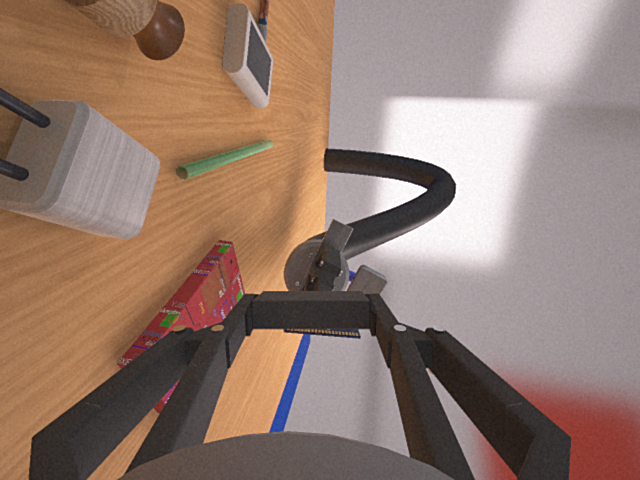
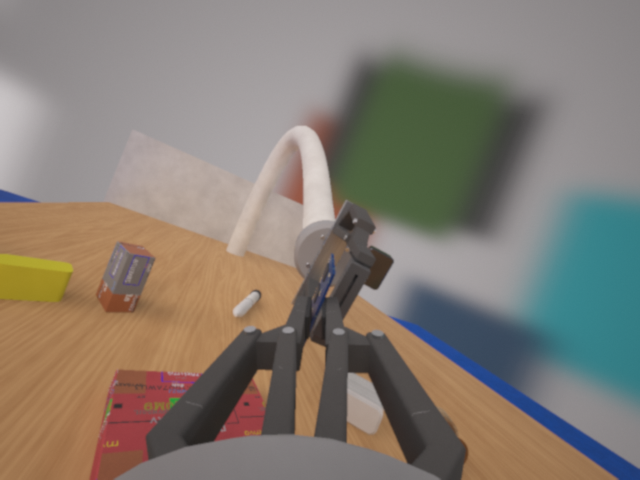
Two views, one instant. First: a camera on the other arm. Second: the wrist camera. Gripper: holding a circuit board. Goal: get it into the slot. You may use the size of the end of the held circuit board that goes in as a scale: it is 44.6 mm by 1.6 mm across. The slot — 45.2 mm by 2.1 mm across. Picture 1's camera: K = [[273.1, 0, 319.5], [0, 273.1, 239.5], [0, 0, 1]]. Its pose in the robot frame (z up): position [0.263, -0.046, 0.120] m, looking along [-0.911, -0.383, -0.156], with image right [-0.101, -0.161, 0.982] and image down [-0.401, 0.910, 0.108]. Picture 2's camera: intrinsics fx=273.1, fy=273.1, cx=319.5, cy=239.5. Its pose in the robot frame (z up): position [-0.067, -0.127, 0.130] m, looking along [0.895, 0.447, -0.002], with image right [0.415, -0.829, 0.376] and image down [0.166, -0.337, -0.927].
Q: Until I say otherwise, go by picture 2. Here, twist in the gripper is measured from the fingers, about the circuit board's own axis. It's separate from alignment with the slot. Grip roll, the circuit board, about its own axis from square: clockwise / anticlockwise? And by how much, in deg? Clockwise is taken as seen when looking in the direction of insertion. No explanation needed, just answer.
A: 21° clockwise

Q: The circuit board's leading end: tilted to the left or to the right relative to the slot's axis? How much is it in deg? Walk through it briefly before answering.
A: Leading end at (319, 284)
30 mm back along its center line: (318, 303)
If it were straight, that would be at (313, 299)
The difference has a component of 5.6 px to the right
At about 1.83 px/mm, that's 5.6 / 1.83 = 3.1 mm
Its tail end leans asin(3.1 / 30) = 6° that way, so its leading end points to the left
Answer: 6° left

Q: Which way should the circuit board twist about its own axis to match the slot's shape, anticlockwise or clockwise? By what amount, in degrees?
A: 6° clockwise

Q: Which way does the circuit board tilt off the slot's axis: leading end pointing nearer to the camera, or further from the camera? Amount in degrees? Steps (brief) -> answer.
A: If it were straight, the circuit board would be seen about 18° from end-on
It's seen about 21° from end-on
Its tail end leans 21 - 18 = 3° further from the camera, so its leading end points nearer to the camera
Answer: 3° nearer

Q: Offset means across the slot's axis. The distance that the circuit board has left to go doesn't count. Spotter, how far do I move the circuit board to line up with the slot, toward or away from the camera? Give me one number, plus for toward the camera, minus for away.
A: -10.1 mm
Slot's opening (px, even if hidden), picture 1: (312, 303)
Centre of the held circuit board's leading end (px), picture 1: (322, 334)
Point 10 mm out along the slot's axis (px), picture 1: (312, 299)
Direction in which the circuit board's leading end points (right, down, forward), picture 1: [0.03, 0.12, -0.99]
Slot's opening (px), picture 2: (340, 303)
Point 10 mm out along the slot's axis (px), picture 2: (339, 309)
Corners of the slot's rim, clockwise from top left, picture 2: (355, 274), (358, 275), (326, 332), (323, 331)
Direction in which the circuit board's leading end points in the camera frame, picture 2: [0.03, -0.20, 0.98]
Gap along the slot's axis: 1.8 mm
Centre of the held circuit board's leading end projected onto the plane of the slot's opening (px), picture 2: (320, 283)
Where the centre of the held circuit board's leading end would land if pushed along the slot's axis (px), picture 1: (322, 335)
